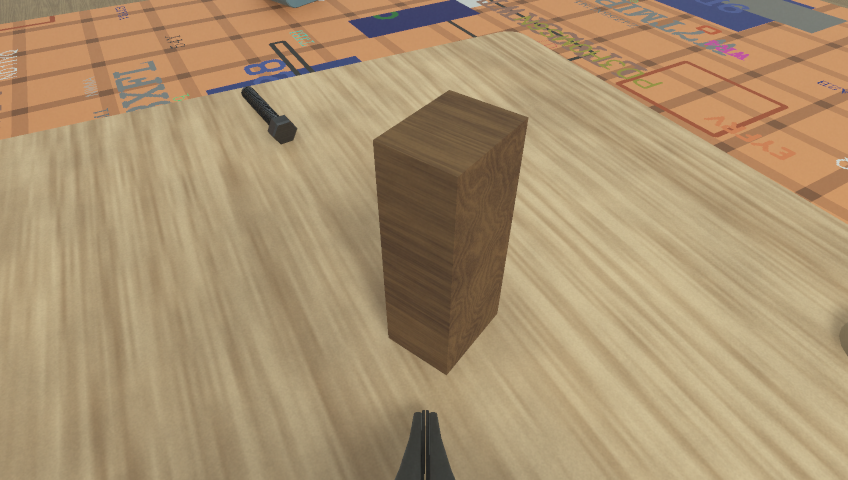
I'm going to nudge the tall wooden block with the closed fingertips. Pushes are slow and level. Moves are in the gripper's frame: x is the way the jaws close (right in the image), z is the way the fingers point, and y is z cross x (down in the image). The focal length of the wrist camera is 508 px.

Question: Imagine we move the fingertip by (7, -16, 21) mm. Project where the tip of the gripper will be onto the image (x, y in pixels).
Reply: (448, 346)

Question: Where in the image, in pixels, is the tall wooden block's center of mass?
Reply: (447, 244)

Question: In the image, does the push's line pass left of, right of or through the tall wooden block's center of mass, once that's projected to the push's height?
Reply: Right of it

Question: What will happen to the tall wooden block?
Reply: It slides, and turns counterclockwise by about 10° (seen from above).

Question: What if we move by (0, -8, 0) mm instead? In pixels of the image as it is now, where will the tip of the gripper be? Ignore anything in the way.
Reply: (425, 396)

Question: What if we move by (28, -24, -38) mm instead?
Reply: (554, 396)

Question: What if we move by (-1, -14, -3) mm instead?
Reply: (421, 378)
